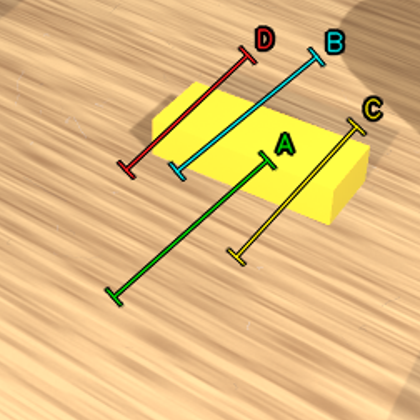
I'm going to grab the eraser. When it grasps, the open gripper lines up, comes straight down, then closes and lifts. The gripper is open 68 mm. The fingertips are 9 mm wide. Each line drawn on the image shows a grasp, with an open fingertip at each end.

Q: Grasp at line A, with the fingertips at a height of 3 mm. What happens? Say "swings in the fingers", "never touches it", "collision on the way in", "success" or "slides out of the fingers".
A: collision on the way in
